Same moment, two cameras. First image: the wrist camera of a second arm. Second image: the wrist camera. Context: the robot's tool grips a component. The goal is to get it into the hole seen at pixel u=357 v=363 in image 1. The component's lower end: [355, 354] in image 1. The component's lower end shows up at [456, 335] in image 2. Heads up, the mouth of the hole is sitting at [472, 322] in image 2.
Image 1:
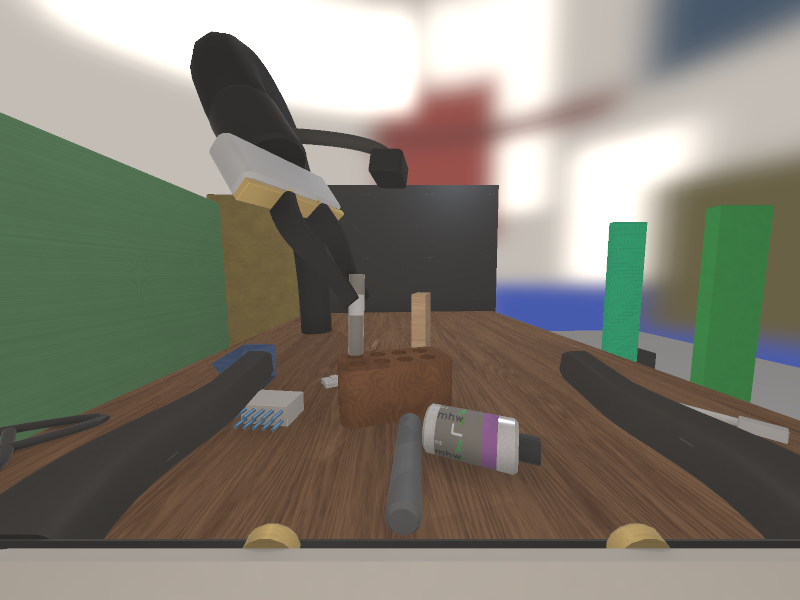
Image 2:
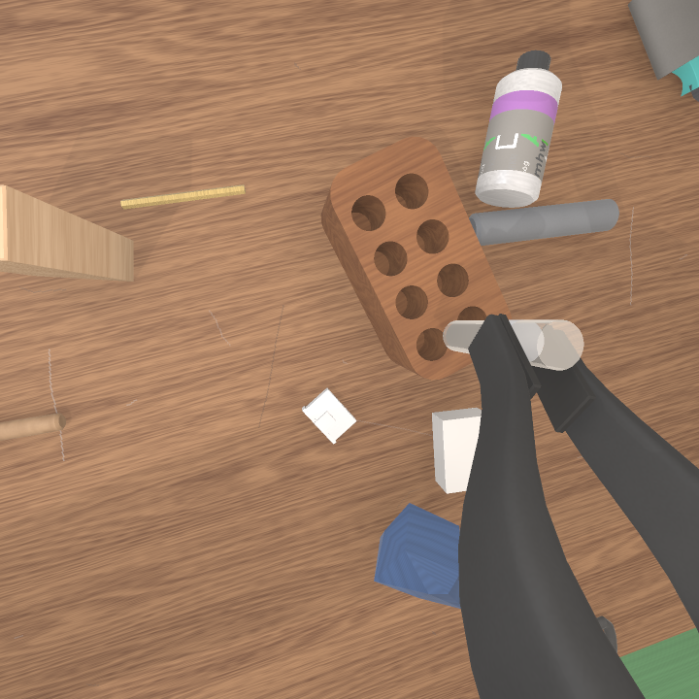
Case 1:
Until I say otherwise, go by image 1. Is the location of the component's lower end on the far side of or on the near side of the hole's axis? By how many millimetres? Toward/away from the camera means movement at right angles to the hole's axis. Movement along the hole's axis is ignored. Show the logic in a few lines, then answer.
Image 1: tip at [355, 354], hole at [357, 363]
Image 2: tip at [456, 335], hole at [472, 322]
Let g be the gap along the axis, d the offset away from image 1's camera, and s the offset to the right in image 1
s ≈ -1.6 mm
In image 1 it looks 8.2 mm out along the axis: 0.95 g + 0.32 d = 8.2
In image 2 it looks -5.8 mm out along the axis: 0.43 g - 0.81 d - 0.4 s = -5.8
Solving: g = 5.1 mm, d = 10.6 mm
Answer: 10.6 mm to the far side

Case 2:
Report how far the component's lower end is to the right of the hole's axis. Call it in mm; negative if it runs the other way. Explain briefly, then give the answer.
Tip at [355, 354], hole at [357, 363]
Gap along the axis ≈ 5.1 mm
Pushed straight in, it lands at [355, 359]
Its miss has a component of 1.9 px left
Scale that way ≈ 1.17 px/mm
Offset = 1.9 / 1.17 = 1.6 mm
Answer: -1.6

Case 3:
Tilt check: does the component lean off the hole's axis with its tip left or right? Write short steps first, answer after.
Tip at [355, 354]
50 mm back along its center line: [356, 297]
If it were straight, that would be at [354, 297]
The difference has a component of 2.2 px right
At about 1.17 px/mm, that's 2.2 / 1.17 = 1.9 mm
Its back end leans asin(1.9 / 50) = 2° that way, so its tip points left
Answer: left
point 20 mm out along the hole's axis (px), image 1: [357, 340]
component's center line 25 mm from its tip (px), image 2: [482, 338]
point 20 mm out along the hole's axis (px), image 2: [494, 324]
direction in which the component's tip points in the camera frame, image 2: [-0.13, -0.07, 0.99]
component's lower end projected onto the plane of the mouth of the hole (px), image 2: [452, 334]

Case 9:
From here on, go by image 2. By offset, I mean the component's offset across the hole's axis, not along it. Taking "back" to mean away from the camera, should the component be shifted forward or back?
back

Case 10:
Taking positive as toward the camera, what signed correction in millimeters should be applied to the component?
-8.6 mm

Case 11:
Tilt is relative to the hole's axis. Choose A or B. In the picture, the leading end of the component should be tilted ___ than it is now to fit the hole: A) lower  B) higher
B

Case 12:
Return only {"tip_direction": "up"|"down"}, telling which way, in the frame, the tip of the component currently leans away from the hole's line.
{"tip_direction": "down"}
